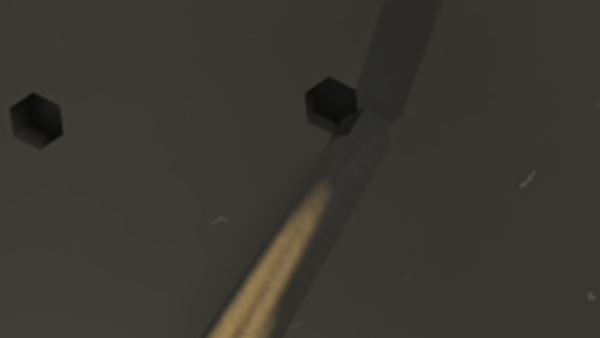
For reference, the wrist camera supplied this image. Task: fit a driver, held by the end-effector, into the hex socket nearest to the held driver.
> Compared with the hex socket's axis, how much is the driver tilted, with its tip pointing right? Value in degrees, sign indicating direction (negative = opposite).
8
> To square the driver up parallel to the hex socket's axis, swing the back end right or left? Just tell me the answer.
Right
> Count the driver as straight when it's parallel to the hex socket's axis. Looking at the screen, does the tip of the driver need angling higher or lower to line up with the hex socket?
Lower
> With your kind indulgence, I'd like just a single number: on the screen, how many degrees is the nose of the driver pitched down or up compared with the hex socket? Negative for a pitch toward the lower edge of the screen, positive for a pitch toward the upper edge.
+9°
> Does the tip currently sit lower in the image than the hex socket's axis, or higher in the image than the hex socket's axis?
Lower
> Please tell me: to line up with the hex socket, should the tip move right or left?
Left
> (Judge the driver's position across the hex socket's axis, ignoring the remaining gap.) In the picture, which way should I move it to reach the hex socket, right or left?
left
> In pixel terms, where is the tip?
(366, 131)
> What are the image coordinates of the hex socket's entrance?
(331, 105)
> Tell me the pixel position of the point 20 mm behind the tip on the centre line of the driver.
(328, 195)
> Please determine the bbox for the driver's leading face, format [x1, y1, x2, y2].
[343, 107, 389, 155]
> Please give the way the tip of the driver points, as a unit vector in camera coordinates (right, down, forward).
[0.17, -0.45, 0.88]
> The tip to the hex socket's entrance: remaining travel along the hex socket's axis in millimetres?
Unclear from nearly end-on: about 0 to 6 mm. A side view would help.
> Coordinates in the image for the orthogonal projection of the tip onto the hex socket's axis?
(328, 110)
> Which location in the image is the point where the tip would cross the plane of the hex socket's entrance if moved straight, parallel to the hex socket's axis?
(368, 126)
